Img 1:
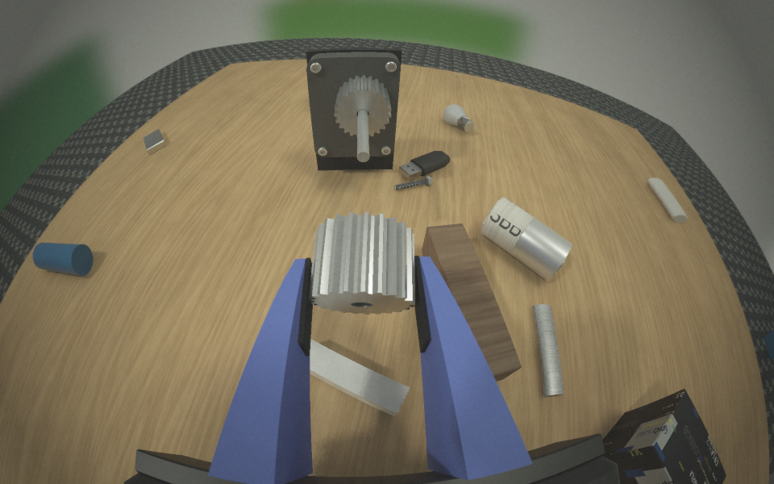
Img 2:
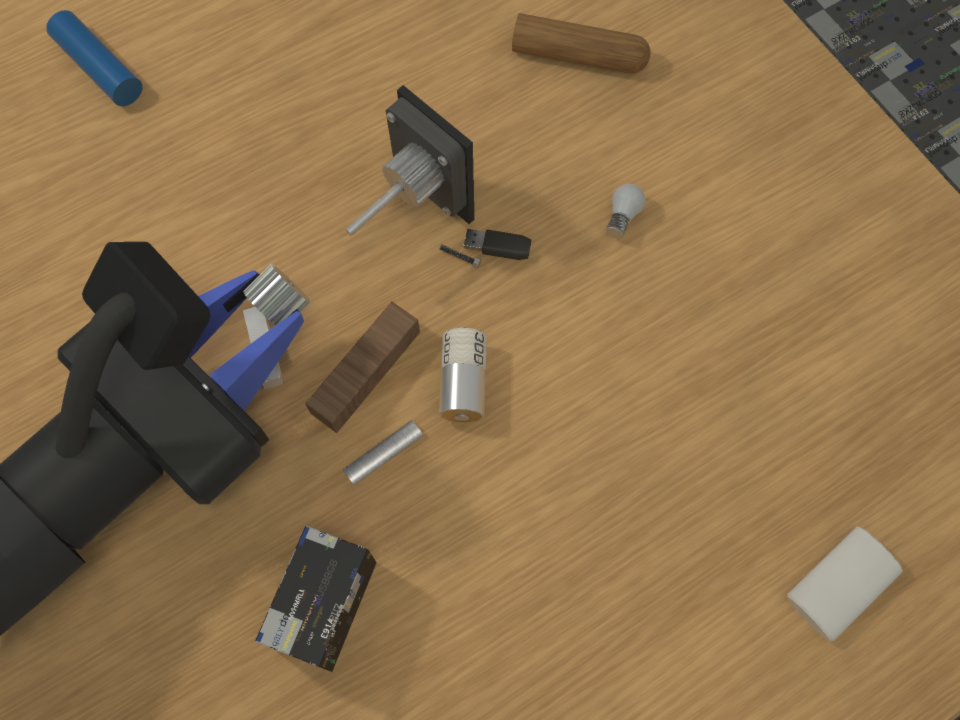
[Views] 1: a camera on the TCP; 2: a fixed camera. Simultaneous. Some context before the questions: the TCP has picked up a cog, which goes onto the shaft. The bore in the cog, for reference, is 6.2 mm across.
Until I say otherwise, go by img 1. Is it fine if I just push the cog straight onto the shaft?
Not yet. Tilt the cog's rear end 3.7° right and 15.3° towards the camera, pivoting on its leading end. Shift the cog 0.8 mm away from the camera. Then guide it straight on.
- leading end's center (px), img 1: (364, 236)
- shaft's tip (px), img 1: (363, 157)
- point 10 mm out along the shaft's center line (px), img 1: (363, 171)
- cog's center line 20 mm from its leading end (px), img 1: (362, 300)
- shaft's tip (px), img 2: (348, 232)
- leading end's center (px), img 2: (290, 283)
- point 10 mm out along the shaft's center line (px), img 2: (335, 244)
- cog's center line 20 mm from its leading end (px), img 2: (265, 308)
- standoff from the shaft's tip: 43.6 mm
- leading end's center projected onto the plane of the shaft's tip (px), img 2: (348, 232)
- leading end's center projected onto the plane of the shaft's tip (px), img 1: (363, 155)

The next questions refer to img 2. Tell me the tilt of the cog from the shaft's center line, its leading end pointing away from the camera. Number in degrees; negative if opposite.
-15.4
